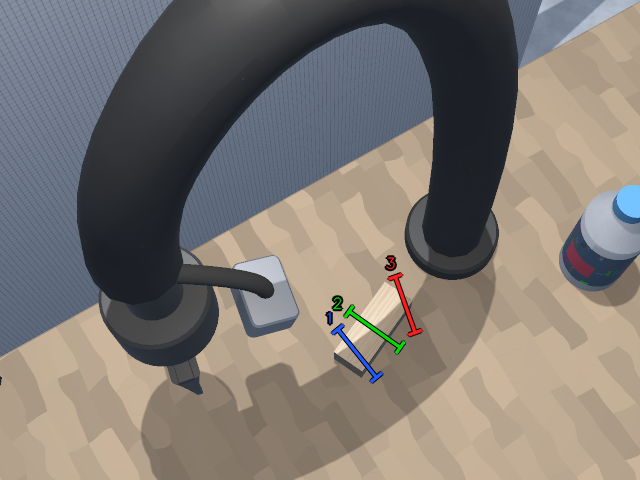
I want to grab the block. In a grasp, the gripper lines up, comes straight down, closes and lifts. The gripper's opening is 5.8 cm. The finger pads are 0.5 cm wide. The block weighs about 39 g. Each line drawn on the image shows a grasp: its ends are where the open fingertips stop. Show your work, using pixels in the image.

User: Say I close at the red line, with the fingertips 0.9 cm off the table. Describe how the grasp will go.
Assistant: Open fingertips: (395, 276) and (415, 332)
Way in: clear.
The fingers overlap it by 1.6 cm from their tips.
They meet a corner or a slope.
That's too steep for friction to hold.
Answer: It slips out as the fingers close.
